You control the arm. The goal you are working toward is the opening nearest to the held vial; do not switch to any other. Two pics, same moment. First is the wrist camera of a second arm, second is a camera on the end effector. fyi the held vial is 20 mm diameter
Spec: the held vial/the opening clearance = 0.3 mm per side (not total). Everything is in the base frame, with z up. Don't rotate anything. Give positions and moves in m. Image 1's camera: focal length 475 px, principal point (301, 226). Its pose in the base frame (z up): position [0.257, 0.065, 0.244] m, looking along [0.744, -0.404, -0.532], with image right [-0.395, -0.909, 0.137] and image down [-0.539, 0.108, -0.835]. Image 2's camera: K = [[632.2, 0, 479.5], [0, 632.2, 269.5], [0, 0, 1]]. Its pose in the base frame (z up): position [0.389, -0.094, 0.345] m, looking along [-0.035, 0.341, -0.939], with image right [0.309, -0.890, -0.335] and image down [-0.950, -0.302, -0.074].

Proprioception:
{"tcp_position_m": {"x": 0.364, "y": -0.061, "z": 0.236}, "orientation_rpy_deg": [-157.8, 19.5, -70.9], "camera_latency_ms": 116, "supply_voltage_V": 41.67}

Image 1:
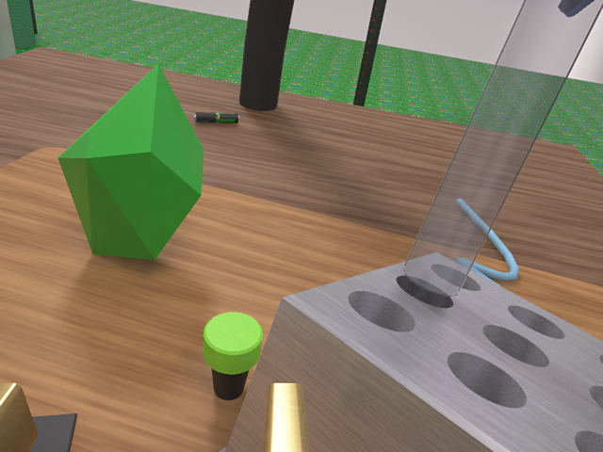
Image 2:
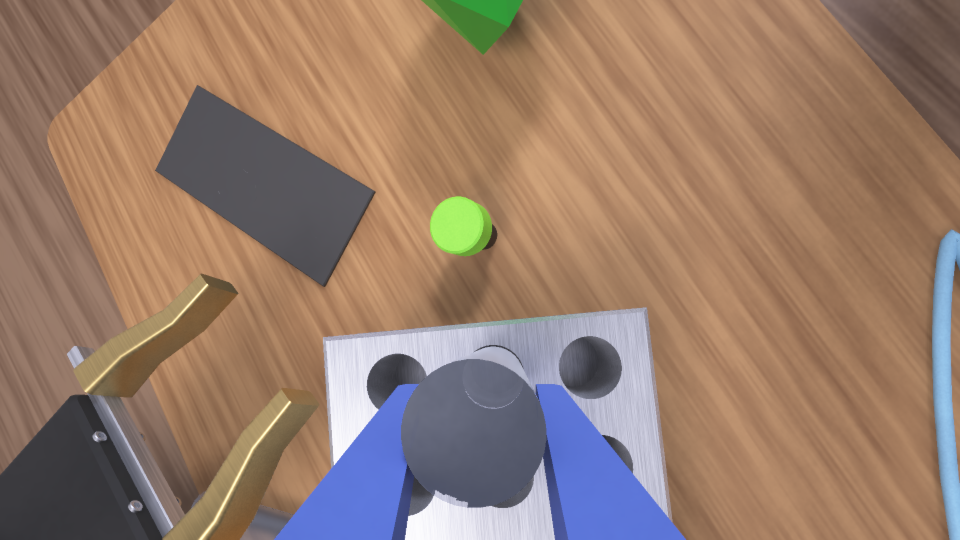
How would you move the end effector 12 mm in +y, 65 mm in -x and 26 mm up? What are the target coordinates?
{"x": 0.299, "y": -0.049, "z": 0.262}
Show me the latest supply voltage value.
41.67 V
